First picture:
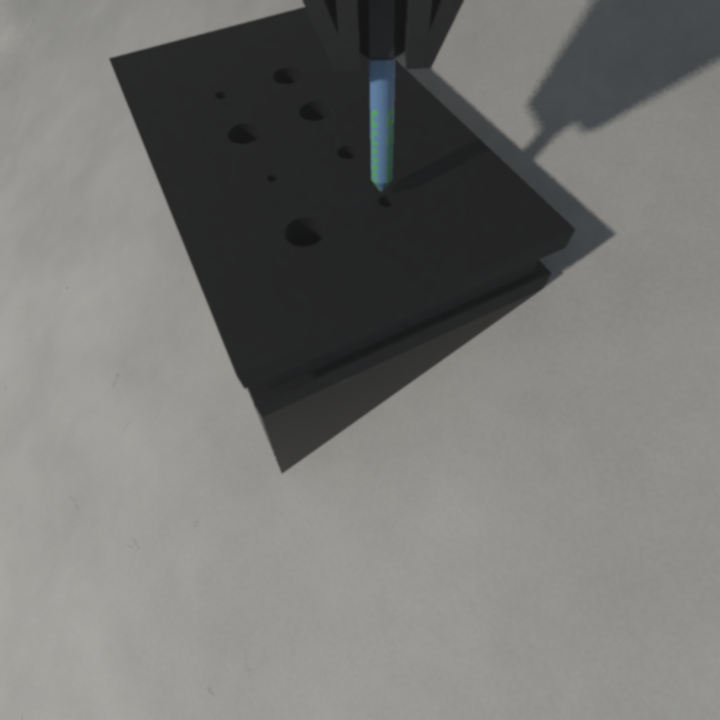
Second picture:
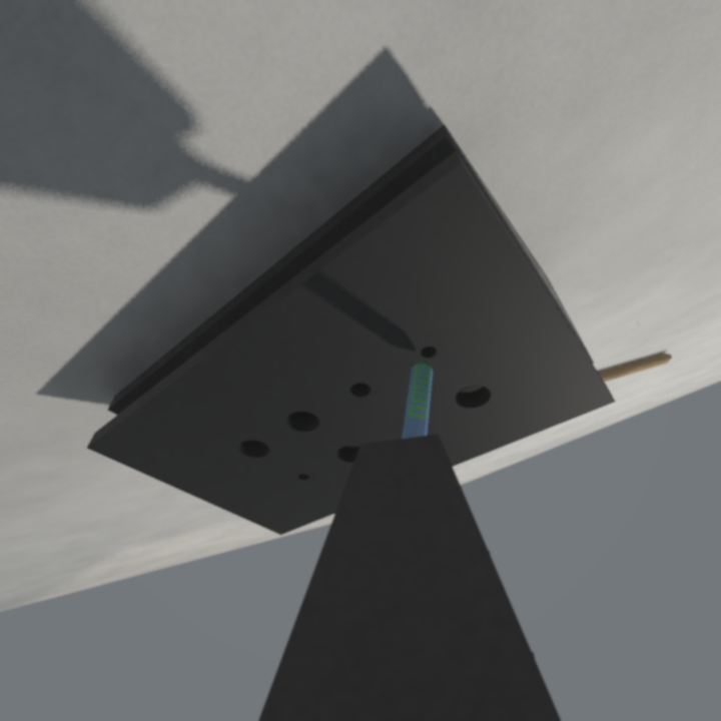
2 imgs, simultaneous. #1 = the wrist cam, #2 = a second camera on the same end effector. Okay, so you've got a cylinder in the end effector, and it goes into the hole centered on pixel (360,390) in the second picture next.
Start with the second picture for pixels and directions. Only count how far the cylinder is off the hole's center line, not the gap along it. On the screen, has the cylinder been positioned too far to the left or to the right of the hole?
It has been positioned too far to the right.

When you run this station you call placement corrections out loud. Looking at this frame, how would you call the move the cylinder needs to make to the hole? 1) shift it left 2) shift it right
1

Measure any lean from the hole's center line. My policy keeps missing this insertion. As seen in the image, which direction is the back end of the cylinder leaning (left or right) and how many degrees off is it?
Left, 10.5 degrees

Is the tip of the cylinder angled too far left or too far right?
Too far right

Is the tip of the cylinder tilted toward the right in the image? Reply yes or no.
yes

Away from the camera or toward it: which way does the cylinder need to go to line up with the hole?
away

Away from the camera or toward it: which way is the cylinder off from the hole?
toward

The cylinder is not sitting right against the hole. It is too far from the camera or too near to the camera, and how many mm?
Too near to the camera, by 9 mm.

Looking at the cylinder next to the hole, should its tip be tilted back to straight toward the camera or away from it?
Its tip should be tilted back away from the camera.
